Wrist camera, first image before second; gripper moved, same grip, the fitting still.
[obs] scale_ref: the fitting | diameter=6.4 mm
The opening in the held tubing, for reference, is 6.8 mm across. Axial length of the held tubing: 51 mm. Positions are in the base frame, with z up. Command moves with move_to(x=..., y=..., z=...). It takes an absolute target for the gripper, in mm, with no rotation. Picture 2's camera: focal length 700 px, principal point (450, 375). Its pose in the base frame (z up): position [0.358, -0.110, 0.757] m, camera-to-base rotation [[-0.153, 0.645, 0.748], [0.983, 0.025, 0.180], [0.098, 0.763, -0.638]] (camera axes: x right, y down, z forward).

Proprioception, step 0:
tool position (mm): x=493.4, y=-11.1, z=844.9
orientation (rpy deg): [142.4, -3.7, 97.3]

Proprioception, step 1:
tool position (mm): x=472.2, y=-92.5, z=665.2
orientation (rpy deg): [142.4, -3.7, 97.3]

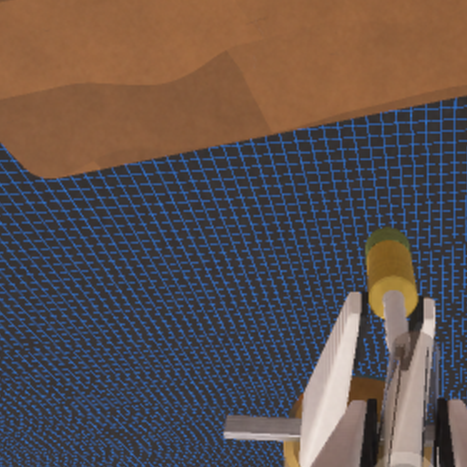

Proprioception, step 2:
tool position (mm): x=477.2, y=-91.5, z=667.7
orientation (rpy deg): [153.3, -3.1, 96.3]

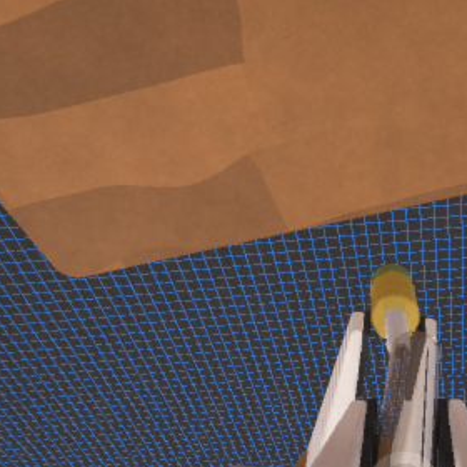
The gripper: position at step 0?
x=493.4, y=-11.1, z=844.9
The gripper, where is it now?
x=477.2, y=-91.5, z=667.7
